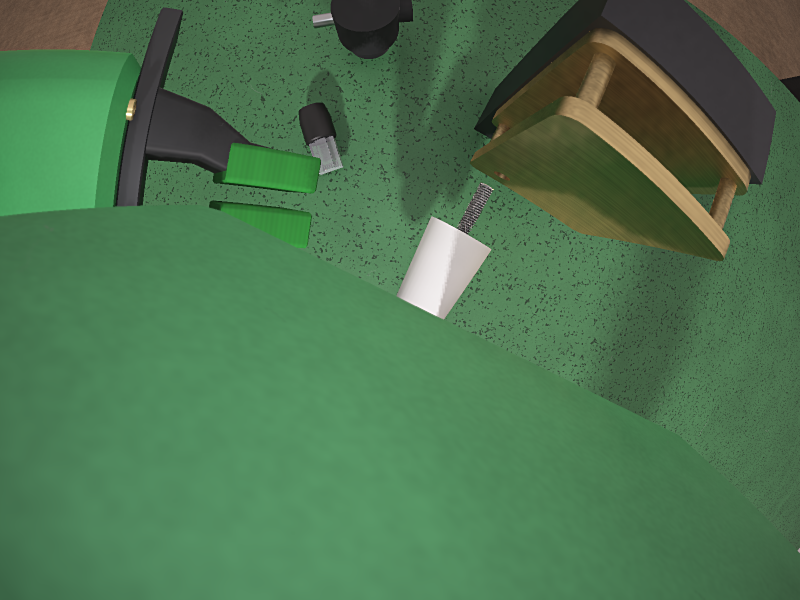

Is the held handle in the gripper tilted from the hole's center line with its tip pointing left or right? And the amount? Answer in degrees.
1 degree right
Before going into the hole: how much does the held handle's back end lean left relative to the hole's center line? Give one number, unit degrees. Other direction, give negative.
1
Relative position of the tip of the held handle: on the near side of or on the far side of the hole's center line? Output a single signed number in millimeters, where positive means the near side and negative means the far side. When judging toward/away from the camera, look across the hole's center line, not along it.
-1.0
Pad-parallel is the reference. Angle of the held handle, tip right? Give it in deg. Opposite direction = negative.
1
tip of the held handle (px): x=486, y=186
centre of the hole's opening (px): x=502, y=176
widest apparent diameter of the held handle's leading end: 16 px
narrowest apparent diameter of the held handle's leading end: 3 px
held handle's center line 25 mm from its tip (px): x=454, y=244
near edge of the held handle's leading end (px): x=487, y=185
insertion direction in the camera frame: [0.45, -0.87, -0.21]
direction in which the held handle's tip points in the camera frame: [0.47, -0.86, -0.21]
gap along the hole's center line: 6.1 mm
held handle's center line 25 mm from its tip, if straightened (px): x=455, y=245
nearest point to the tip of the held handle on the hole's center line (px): x=494, y=190
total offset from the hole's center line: 3.3 mm
